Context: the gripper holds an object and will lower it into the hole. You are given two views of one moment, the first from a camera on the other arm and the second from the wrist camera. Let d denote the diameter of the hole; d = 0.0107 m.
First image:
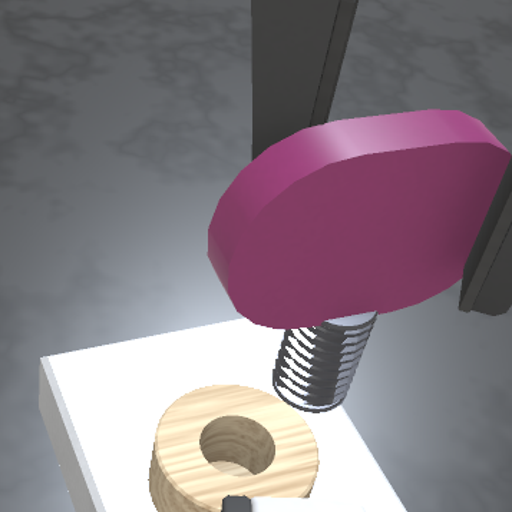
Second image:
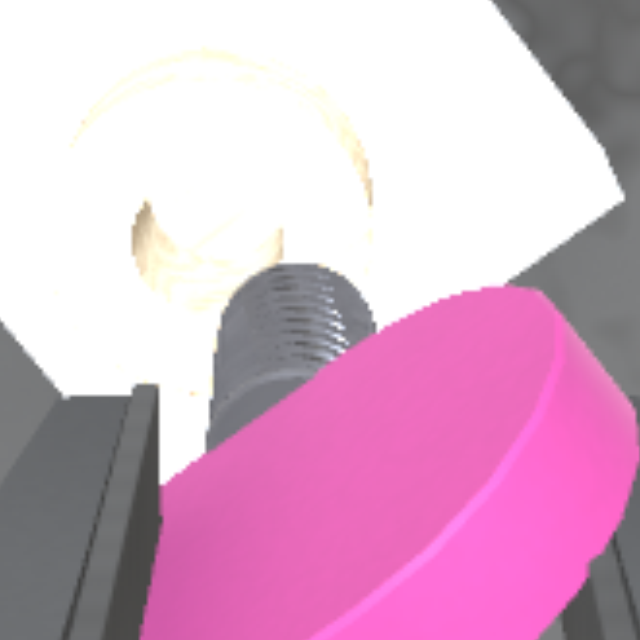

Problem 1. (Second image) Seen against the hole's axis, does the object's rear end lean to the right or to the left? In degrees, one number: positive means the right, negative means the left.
1
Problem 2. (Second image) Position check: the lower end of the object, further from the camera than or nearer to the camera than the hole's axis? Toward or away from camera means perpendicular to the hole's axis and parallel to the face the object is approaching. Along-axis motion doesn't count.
Nearer
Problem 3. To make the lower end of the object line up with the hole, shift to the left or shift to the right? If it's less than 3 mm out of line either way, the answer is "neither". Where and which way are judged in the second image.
Left
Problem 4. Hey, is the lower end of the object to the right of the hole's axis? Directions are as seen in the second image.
Yes
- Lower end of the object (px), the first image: (308, 384)
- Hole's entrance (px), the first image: (237, 445)
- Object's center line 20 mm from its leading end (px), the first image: (348, 271)
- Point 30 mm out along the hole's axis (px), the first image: (276, 290)
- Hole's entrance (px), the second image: (207, 242)
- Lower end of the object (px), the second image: (297, 334)
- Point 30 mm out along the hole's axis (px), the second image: (163, 445)
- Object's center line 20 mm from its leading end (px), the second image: (295, 498)
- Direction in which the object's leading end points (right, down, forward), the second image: [-0.02, -0.17, 0.99]
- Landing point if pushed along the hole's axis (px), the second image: (304, 241)
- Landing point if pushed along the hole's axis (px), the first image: (284, 458)
